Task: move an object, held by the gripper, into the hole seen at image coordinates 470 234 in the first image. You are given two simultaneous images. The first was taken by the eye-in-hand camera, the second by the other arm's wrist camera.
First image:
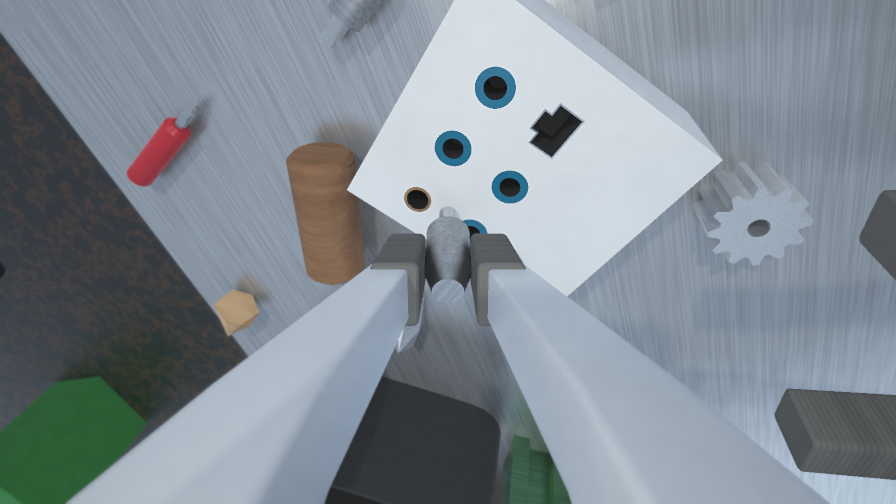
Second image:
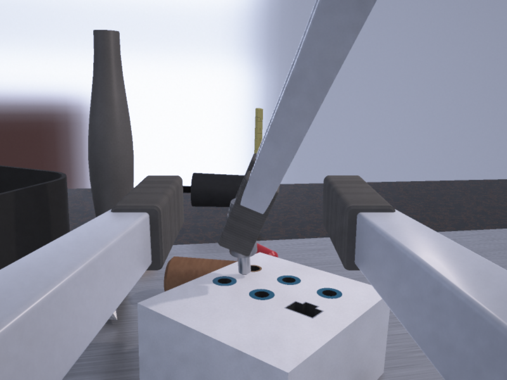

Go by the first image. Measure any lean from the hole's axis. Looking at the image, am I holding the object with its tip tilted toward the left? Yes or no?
Yes
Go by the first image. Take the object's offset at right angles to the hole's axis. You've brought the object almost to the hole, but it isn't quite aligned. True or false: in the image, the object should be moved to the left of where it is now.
False
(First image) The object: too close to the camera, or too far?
Too close
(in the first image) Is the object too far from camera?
No
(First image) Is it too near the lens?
Yes
